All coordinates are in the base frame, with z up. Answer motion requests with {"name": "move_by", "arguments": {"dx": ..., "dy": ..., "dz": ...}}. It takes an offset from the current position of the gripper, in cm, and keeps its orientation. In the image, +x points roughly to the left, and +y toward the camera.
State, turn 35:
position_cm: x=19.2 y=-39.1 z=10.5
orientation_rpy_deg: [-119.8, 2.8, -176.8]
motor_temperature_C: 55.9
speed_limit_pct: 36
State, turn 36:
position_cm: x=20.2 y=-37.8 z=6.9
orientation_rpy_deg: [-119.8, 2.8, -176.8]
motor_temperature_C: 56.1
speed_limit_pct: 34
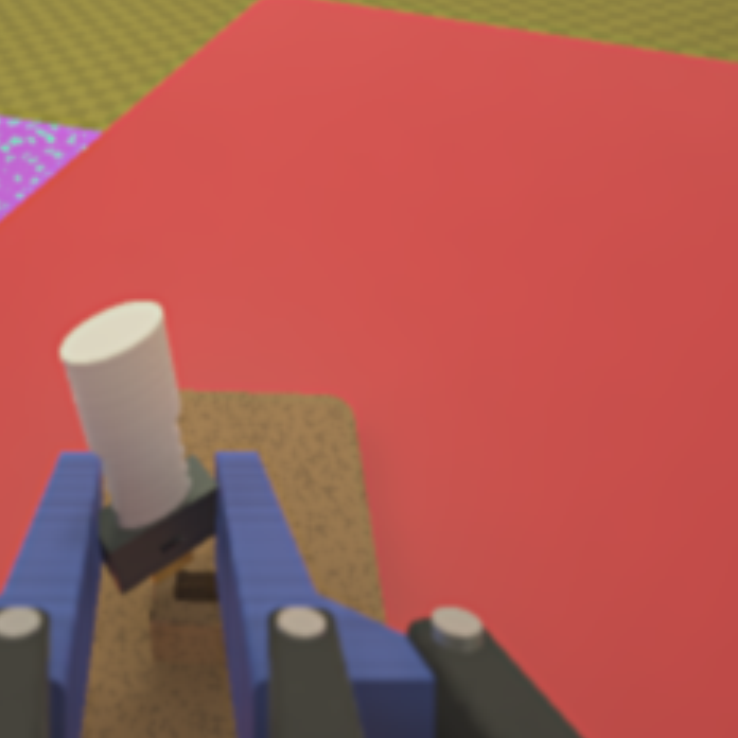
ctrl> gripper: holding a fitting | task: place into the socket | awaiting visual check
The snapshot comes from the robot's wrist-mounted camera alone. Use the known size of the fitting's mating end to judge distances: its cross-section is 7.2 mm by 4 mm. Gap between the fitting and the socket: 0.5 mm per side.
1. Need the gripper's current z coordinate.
6.9
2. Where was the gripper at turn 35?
x=19.2 y=-39.1 z=10.5
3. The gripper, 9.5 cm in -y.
{"name": "move_by", "arguments": {"dx": 0.0, "dy": -9.5, "dz": 0.0}}
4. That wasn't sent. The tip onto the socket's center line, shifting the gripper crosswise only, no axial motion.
{"name": "move_by", "arguments": {"dx": -0.5, "dy": 0.1, "dz": 0.0}}
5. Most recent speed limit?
34%
